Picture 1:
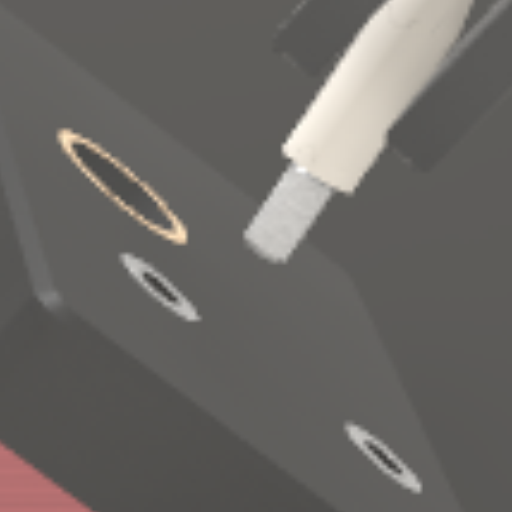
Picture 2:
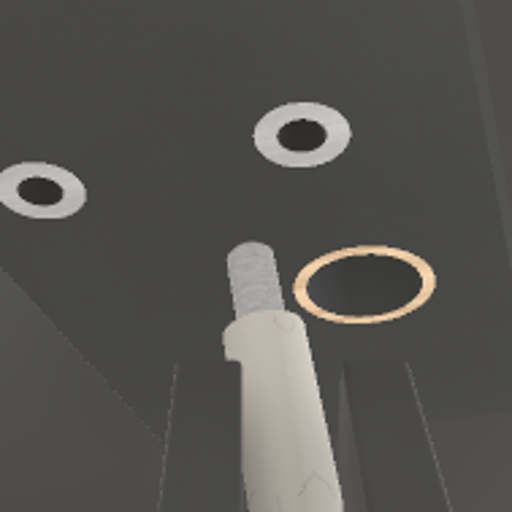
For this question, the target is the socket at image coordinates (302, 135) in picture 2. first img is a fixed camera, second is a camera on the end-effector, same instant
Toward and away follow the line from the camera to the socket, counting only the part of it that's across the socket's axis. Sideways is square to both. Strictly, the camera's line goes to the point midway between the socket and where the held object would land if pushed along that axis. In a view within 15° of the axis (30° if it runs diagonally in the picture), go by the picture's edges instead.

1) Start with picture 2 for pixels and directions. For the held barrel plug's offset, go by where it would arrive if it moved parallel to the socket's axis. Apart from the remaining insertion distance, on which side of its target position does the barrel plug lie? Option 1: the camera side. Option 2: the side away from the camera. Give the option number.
2
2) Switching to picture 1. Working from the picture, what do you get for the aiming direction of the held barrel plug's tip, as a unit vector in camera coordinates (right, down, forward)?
[-0.48, 0.79, 0.37]
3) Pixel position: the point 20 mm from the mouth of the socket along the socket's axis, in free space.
(283, 151)
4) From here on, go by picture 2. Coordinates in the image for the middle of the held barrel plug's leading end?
(248, 251)
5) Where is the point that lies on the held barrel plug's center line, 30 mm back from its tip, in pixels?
(295, 503)
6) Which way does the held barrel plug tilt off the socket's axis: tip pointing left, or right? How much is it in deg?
Left, 8 degrees
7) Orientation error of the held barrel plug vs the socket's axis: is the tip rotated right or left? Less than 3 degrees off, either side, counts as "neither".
Left
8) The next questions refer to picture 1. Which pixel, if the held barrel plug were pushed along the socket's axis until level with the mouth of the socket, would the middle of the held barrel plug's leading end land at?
(211, 307)
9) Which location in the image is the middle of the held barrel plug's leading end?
(261, 252)
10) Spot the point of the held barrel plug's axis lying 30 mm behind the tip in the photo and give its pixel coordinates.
(415, 25)
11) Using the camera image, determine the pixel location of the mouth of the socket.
(159, 287)
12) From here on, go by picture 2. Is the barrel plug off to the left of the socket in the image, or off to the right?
It's off to the left.
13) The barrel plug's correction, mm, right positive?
6.6 mm
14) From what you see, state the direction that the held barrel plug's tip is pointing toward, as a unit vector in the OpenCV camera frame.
[-0.14, -0.73, 0.66]
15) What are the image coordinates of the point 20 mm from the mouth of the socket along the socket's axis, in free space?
(310, 282)
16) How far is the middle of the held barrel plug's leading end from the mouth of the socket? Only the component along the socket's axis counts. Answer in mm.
8.2 mm
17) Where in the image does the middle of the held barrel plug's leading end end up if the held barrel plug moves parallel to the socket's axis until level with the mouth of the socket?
(248, 196)
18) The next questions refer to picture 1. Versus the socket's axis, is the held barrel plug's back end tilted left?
Yes
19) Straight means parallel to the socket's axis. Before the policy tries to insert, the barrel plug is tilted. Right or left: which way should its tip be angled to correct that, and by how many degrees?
Left, 8 degrees
